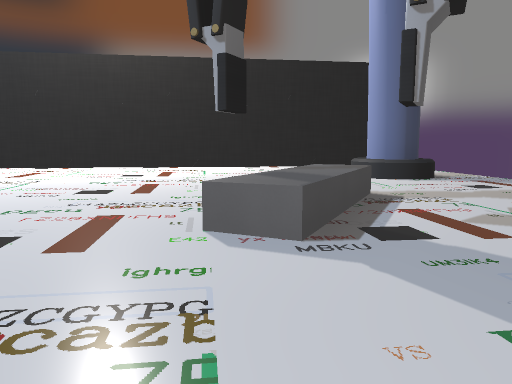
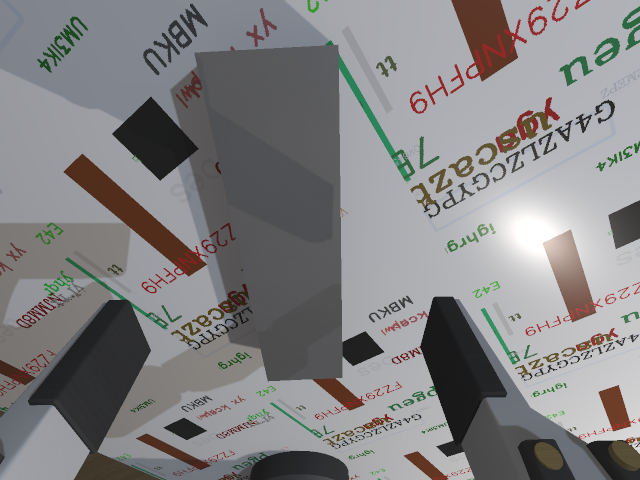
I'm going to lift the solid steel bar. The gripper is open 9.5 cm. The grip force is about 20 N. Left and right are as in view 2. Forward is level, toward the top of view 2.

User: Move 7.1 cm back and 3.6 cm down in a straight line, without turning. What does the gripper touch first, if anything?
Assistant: Nothing
